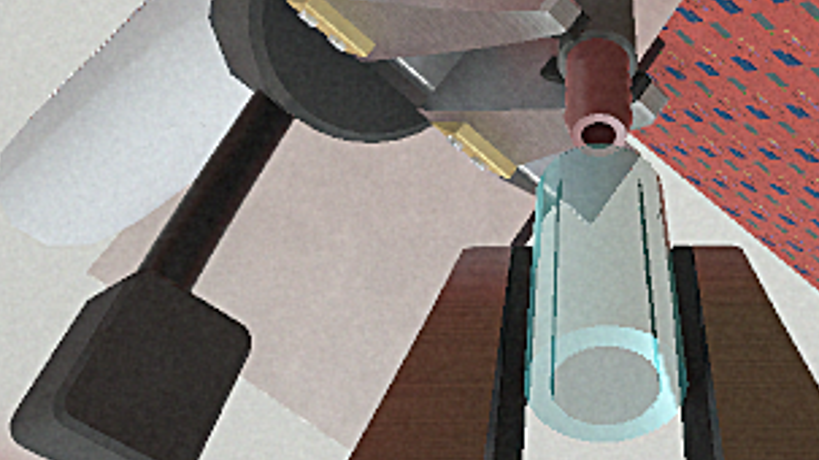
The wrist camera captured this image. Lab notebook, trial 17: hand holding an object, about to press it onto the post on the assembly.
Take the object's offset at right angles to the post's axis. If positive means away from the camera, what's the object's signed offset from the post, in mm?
-7 mm
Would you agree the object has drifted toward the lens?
Yes
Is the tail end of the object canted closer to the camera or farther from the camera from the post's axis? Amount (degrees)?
closer, 6°
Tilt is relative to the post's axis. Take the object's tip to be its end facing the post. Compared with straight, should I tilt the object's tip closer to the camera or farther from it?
Closer to the camera.
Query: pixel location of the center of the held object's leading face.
[599, 195]
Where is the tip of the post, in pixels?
[598, 135]
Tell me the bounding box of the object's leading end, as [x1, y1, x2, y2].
[536, 142, 662, 244]
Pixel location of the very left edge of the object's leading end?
[536, 196]
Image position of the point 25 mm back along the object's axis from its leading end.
[604, 348]
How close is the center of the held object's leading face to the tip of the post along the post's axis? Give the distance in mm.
19 mm
